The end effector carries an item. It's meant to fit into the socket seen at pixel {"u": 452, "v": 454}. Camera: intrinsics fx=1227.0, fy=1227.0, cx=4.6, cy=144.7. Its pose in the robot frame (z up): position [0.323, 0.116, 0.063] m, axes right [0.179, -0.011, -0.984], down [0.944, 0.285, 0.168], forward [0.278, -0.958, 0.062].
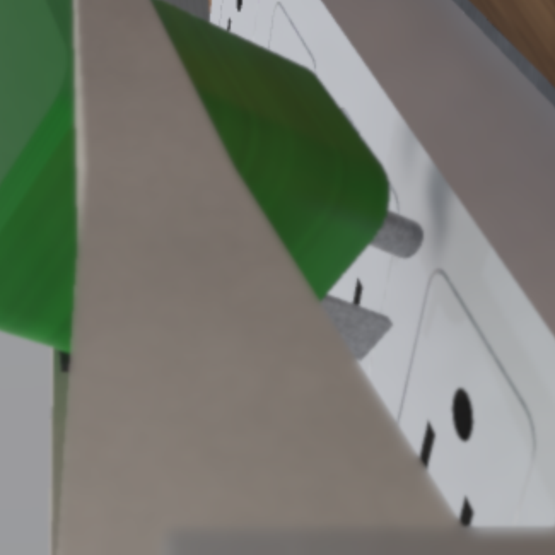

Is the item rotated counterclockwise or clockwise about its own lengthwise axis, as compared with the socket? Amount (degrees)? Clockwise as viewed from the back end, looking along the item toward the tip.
4 degrees clockwise

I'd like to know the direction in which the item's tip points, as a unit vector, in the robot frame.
[0.57, -0.31, -0.76]

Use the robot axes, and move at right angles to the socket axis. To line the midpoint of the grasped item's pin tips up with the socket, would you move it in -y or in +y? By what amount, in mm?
15 mm +y

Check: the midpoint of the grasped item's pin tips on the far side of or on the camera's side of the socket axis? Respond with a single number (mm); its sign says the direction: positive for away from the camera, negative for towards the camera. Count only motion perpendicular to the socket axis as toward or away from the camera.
7

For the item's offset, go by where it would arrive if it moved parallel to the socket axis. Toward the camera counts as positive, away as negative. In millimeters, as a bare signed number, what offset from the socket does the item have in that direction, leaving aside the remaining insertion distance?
-7

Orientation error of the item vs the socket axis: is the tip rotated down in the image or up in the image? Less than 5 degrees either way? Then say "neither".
Down

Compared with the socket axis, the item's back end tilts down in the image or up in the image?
Up

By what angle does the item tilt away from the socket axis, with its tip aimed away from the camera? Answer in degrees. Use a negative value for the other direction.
26

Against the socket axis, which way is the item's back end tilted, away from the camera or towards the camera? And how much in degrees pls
26 degrees towards
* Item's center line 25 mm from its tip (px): (222, 214)
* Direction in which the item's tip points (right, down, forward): [0.85, 0.33, 0.41]
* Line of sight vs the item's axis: 48 degrees
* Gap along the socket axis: 5 mm
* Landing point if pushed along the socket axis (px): (421, 275)
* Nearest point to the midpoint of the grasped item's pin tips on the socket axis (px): (409, 454)
